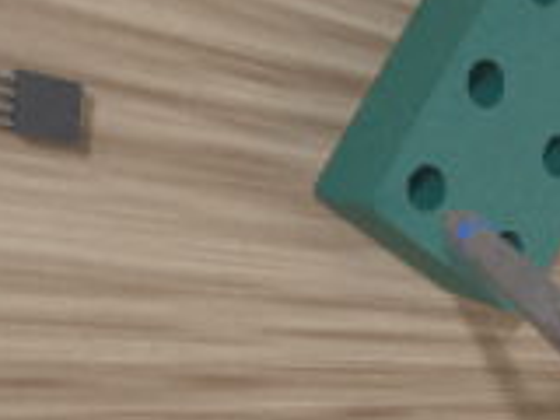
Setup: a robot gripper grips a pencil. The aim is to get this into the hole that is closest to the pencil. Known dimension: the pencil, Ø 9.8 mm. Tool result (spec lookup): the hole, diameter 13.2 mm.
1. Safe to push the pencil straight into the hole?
No. Swing the pencil's back end 10.8° up in the image and 15.2° away from the camera, pivoting on its leading end. Move the pencil 5.9 mm up in the image and 1.3 mm towards the camera. Then push it straight in.
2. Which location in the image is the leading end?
[445, 213]
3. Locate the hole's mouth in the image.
[427, 188]
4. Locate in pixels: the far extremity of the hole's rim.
[446, 192]
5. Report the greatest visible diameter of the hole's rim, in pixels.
48
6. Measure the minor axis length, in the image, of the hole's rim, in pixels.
39
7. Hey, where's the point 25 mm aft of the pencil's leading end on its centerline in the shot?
[472, 238]
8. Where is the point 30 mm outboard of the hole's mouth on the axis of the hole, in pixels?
[488, 198]
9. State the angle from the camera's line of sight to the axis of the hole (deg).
32.0
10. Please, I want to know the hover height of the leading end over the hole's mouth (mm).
9.3
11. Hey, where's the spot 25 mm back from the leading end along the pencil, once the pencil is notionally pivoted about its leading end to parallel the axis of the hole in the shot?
[498, 224]
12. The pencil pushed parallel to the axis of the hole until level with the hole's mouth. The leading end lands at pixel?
[427, 210]
